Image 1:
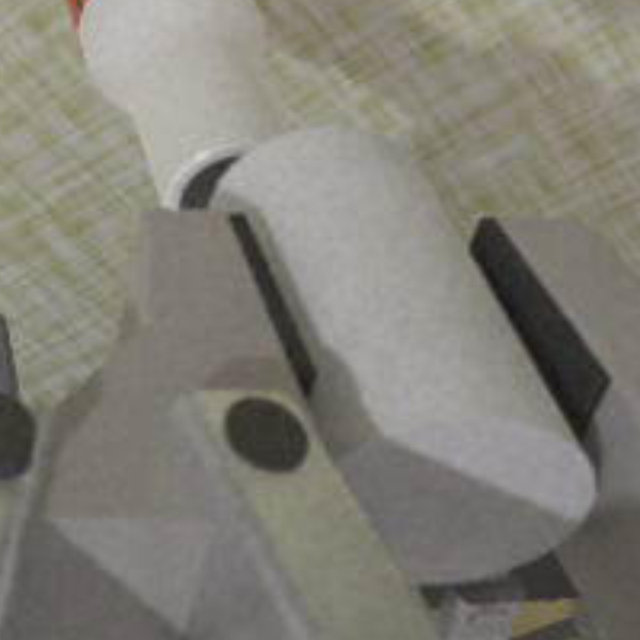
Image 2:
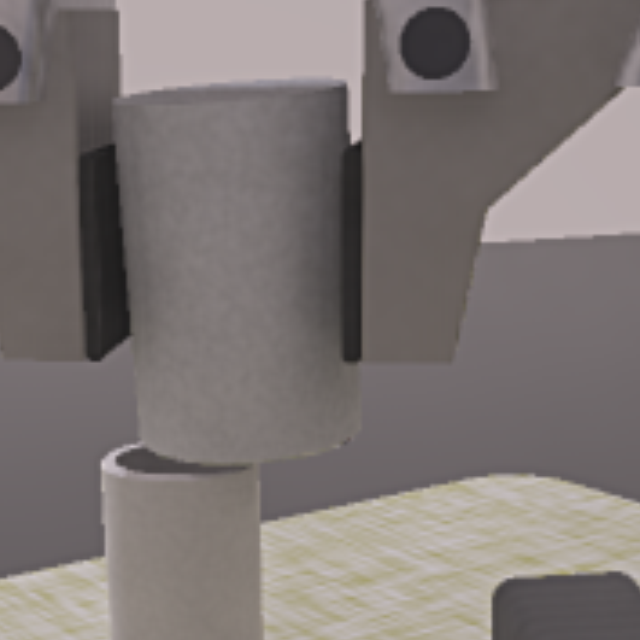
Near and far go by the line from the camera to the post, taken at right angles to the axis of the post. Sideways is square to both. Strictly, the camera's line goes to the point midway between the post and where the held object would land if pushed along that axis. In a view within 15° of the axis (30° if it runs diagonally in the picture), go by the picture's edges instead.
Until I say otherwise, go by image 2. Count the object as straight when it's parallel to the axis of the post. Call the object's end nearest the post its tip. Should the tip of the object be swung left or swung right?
It should be swung left.
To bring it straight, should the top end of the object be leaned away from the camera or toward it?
Lean it 2 degrees away from the camera.
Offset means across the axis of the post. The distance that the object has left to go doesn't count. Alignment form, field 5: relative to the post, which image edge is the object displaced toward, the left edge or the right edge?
Right edge
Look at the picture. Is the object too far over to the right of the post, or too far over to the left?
right
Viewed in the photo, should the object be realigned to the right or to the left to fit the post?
Left
